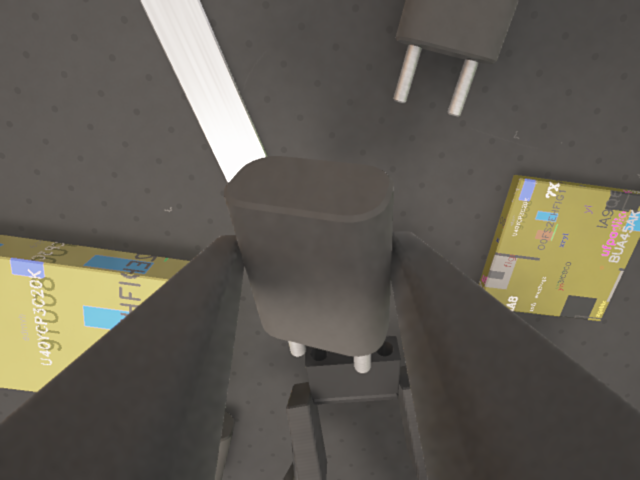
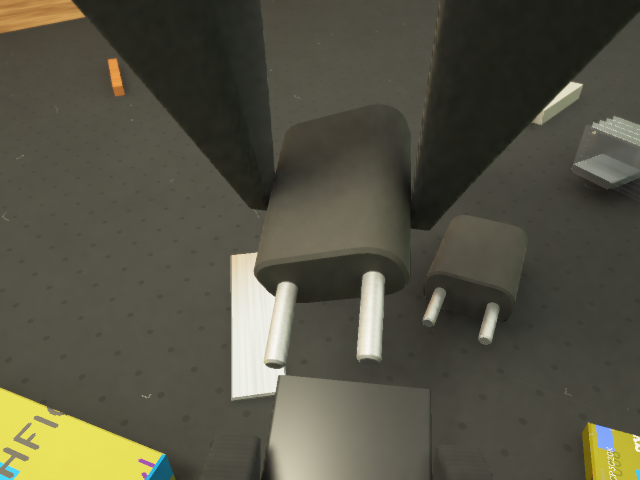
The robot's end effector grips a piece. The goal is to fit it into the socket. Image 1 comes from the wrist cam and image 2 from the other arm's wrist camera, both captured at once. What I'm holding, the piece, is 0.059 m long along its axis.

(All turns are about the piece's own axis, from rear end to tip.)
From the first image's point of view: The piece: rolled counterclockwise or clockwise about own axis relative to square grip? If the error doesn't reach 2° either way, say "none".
clockwise
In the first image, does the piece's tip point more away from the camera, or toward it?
away
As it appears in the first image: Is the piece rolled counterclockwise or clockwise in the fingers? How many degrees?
clockwise, 20°
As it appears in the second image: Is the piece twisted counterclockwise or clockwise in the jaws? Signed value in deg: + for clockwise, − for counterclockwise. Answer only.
-20
